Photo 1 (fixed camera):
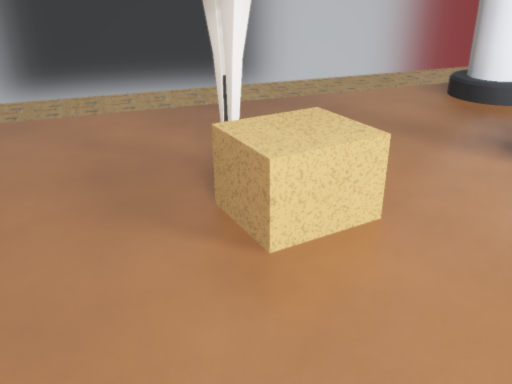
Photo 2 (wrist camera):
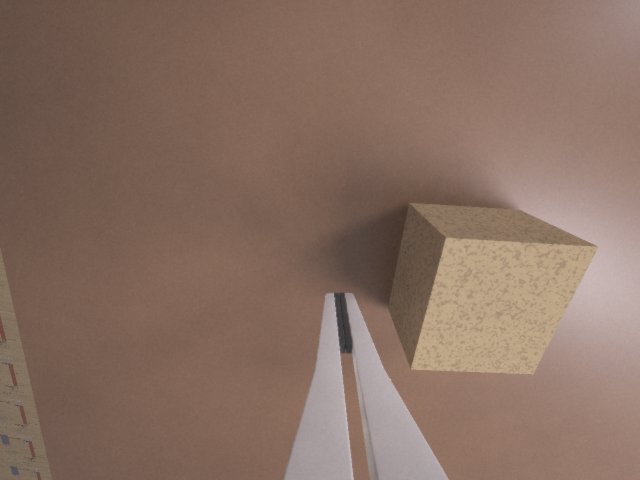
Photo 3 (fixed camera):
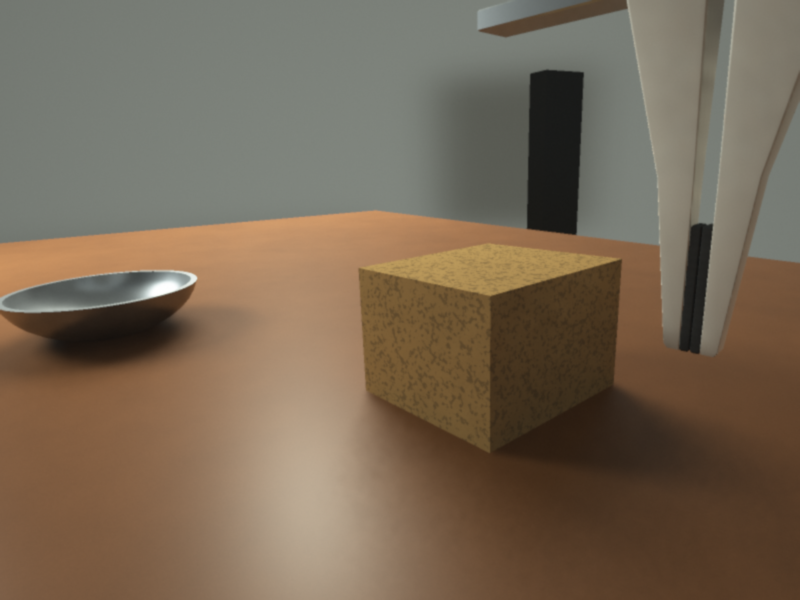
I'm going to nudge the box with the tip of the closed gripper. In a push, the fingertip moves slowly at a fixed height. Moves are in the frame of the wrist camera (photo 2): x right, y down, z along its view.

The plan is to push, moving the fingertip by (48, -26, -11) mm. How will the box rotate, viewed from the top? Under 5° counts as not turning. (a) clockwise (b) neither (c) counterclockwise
a

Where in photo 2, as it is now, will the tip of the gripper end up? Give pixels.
(448, 242)

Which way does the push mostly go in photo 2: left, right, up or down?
right

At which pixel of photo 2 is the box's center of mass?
(468, 284)
